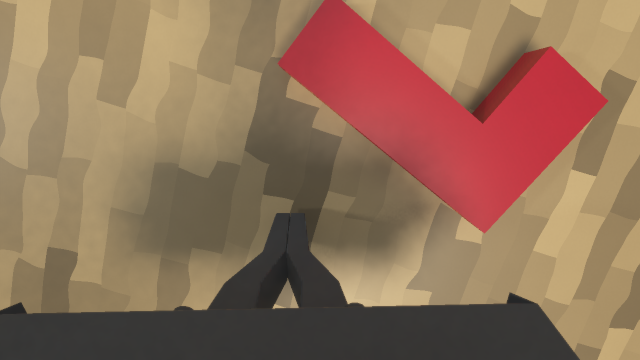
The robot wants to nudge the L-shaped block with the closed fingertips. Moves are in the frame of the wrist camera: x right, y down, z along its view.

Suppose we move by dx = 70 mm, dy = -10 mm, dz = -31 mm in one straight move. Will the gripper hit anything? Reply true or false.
false
